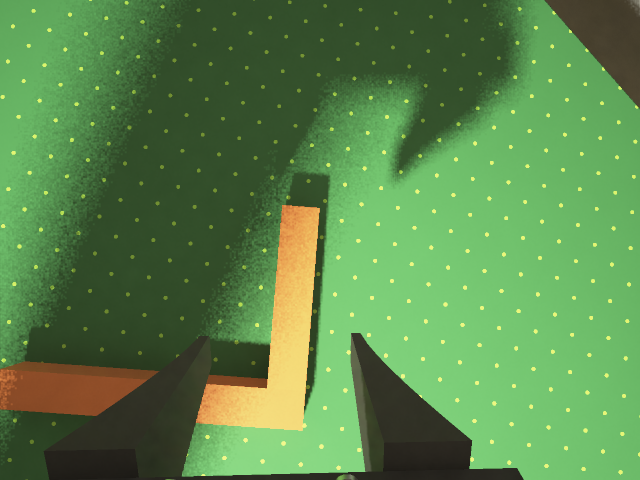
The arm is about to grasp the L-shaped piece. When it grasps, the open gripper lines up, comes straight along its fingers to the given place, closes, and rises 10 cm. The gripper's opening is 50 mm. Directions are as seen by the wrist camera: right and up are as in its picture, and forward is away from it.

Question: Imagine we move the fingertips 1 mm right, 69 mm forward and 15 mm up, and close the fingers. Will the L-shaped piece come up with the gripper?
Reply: Yes

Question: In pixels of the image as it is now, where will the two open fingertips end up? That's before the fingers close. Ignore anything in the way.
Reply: (243, 288) and (343, 287)

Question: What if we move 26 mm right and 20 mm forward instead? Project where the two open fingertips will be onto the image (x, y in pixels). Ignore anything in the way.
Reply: (286, 337) and (411, 335)

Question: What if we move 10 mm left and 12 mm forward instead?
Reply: (191, 342) and (322, 340)

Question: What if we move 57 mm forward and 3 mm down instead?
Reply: (238, 328) and (342, 326)

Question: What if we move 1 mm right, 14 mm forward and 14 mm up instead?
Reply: (220, 306) and (350, 304)

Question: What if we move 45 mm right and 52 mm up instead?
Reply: (335, 202) and (475, 201)

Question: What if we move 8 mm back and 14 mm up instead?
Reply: (205, 315) and (352, 312)

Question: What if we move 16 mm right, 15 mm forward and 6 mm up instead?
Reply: (262, 325) and (390, 323)

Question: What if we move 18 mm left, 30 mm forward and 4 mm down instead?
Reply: (184, 343) and (303, 341)
